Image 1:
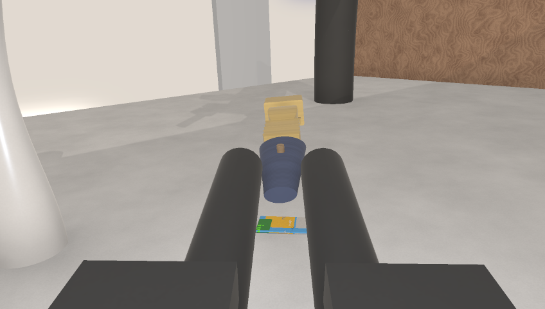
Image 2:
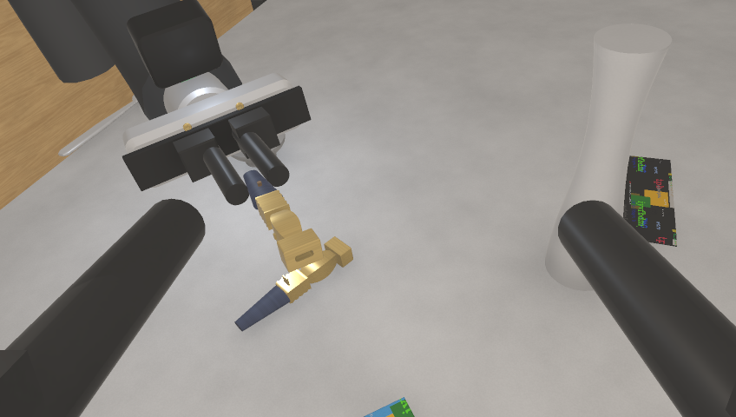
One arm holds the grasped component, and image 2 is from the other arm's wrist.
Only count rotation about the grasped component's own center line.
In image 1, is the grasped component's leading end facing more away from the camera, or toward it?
away

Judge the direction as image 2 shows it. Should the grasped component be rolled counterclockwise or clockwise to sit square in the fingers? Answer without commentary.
counterclockwise
